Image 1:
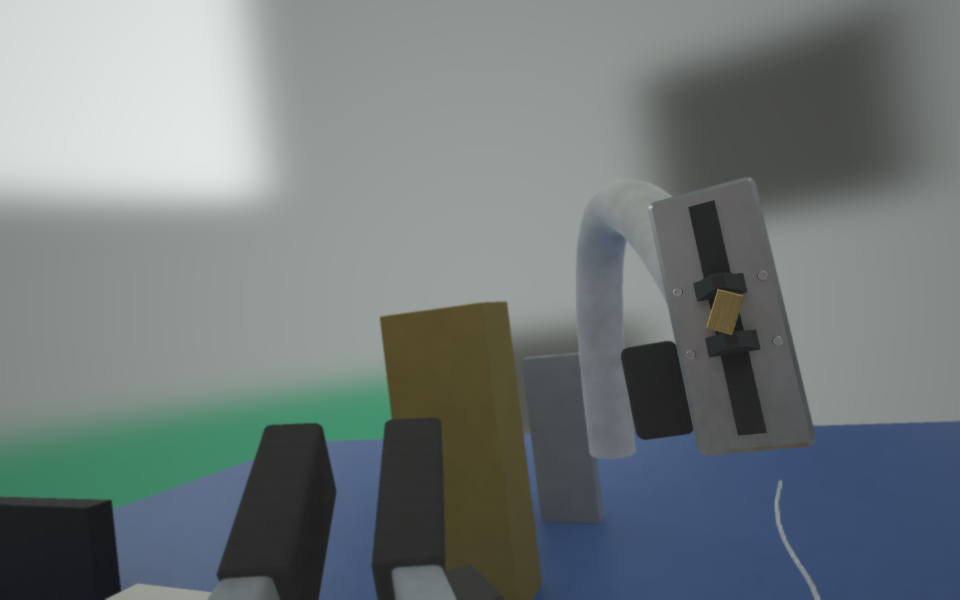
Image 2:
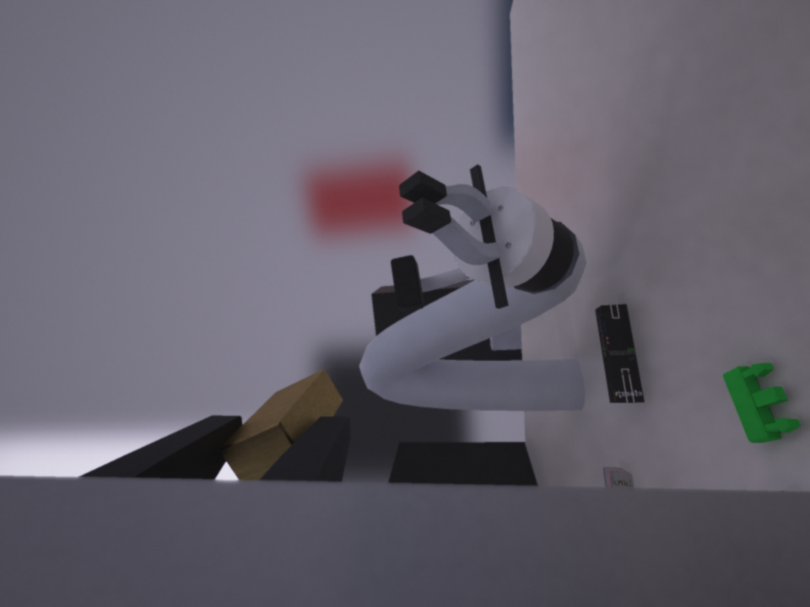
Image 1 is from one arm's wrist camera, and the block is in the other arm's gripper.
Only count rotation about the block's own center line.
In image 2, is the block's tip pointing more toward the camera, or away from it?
Away

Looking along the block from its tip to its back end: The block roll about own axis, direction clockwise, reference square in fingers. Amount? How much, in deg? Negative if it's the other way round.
27

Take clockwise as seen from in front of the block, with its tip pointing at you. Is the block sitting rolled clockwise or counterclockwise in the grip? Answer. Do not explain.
Clockwise
